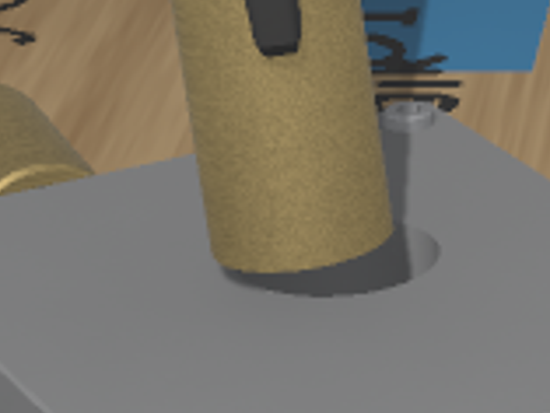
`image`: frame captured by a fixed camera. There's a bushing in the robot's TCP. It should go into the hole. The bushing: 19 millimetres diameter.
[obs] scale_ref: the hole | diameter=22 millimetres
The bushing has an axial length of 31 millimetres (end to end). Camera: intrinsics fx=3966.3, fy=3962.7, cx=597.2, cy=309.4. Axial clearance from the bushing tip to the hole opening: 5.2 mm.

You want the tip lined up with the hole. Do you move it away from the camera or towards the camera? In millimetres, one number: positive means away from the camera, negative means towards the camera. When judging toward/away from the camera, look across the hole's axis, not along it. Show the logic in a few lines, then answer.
Tip at (302, 239), hole at (336, 255)
Gap along the axis ≈ 5.2 mm
Pushed straight in, it lands at (305, 285)
Its miss has a component of 27.7 px towards the camera
Scale that way ≈ 3.67 px/mm
Offset = 27.7 / 3.67 = 7.5 mm
So: 7.5

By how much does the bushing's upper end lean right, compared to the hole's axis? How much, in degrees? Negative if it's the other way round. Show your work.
Tip at (302, 239)
10 mm back along its center line: (288, 148)
If it were straight, that would be at (296, 149)
The difference has a component of 8.0 px left
At about 9.76 px/mm, that's 8.0 / 9.76 = 0.8 mm
Its upper end leans asin(0.8 / 10) = 5° that way, so its tip points right
So: -5

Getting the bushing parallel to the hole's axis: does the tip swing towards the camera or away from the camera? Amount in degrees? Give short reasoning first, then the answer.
Tip at (302, 239)
10 mm back along its center line: (288, 148)
If it were straight, that would be at (296, 149)
The difference has a component of 2.1 px away from the camera
At about 3.48 px/mm, that's 2.1 / 3.48 = 0.6 mm
Its upper end leans asin(0.6 / 10) = 3° that way, so its tip points towards the camera
So: Away, 3°

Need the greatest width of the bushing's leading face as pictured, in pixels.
184 px

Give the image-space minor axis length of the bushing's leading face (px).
59 px

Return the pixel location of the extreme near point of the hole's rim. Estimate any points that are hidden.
(339, 296)

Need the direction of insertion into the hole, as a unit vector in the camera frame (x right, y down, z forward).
[0.03, 0.92, 0.40]
